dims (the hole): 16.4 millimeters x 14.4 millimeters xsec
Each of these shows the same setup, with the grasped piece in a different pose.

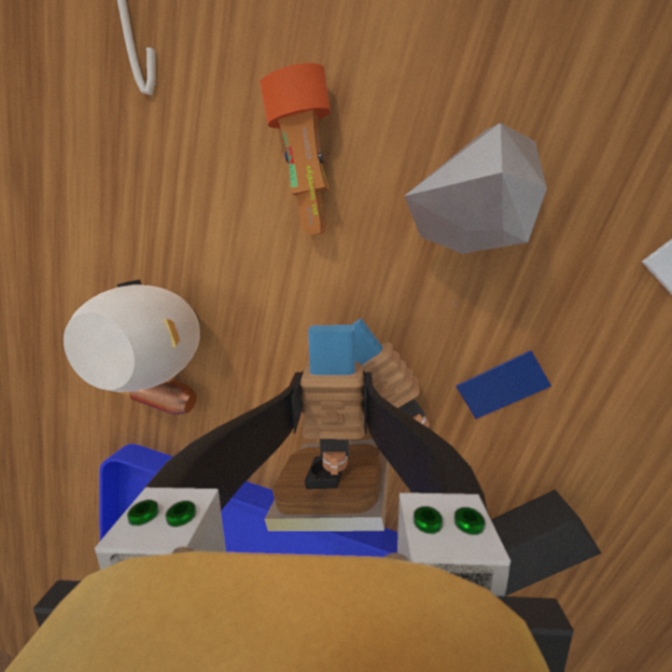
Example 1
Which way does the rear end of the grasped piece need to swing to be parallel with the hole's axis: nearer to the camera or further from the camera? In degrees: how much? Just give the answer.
Further, 4°
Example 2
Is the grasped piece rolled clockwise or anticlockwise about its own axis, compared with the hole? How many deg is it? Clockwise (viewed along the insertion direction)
Anticlockwise, 8°
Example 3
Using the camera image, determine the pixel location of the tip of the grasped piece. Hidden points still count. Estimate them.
(335, 464)

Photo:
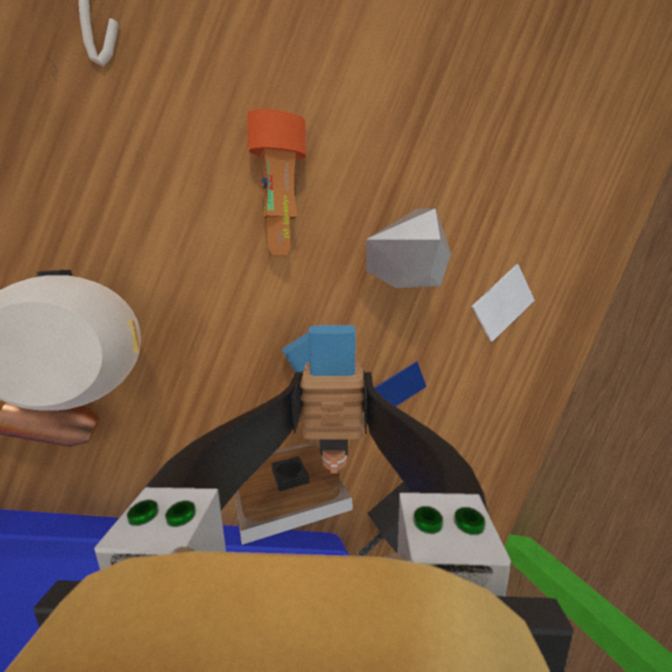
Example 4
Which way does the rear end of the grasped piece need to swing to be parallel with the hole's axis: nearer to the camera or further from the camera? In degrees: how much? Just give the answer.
Further, 6°
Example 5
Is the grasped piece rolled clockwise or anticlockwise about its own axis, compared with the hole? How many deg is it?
Clockwise, 22°
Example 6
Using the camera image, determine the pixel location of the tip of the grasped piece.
(334, 462)

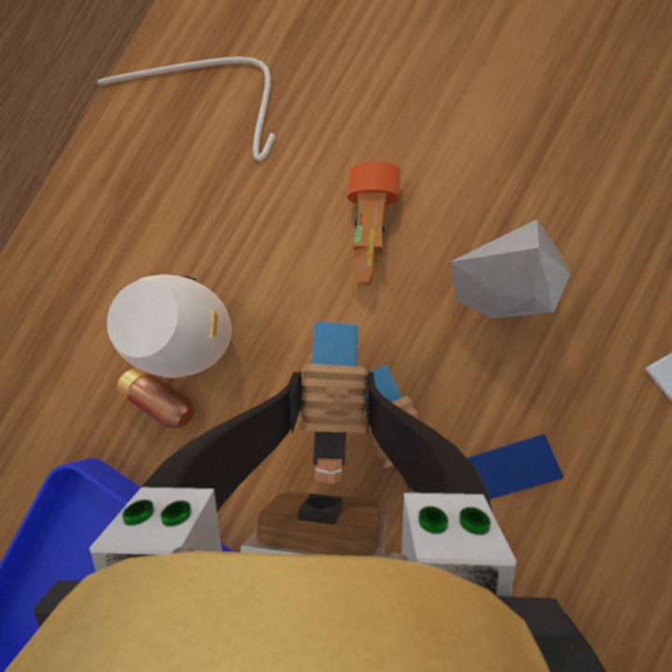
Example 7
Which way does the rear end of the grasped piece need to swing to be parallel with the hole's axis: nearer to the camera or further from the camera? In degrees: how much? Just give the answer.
0°
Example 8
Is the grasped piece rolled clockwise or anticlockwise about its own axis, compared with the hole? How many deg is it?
Anticlockwise, 20°
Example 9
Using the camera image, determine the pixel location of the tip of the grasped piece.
(327, 479)

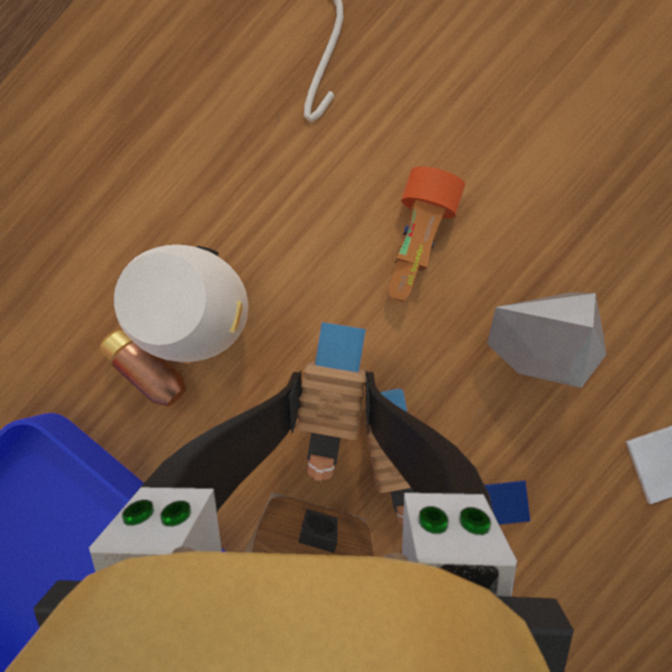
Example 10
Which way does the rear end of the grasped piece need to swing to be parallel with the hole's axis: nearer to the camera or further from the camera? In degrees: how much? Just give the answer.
Further, 2°
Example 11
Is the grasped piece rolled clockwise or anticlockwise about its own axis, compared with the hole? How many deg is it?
Clockwise, 2°
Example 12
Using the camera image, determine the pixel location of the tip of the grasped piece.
(319, 474)

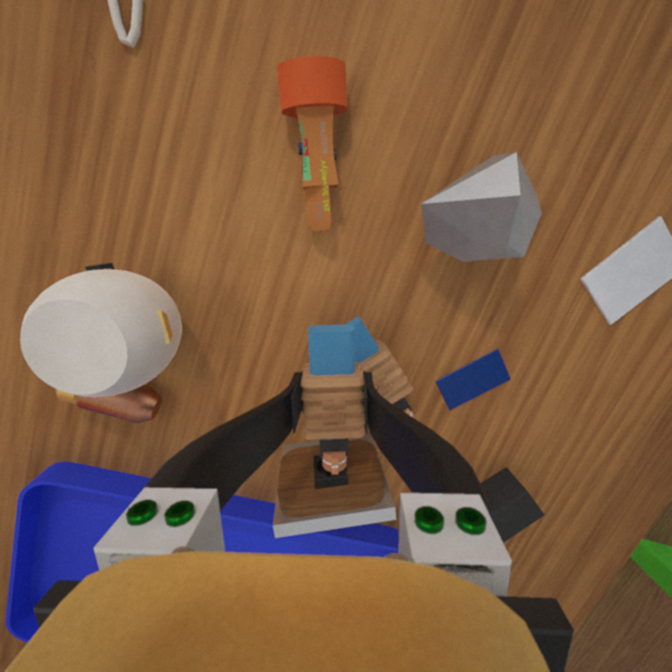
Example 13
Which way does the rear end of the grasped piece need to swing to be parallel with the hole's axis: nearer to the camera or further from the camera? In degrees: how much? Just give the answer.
0°
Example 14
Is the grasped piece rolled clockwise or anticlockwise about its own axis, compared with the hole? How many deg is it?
Clockwise, 2°
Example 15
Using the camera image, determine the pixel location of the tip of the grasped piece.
(334, 464)
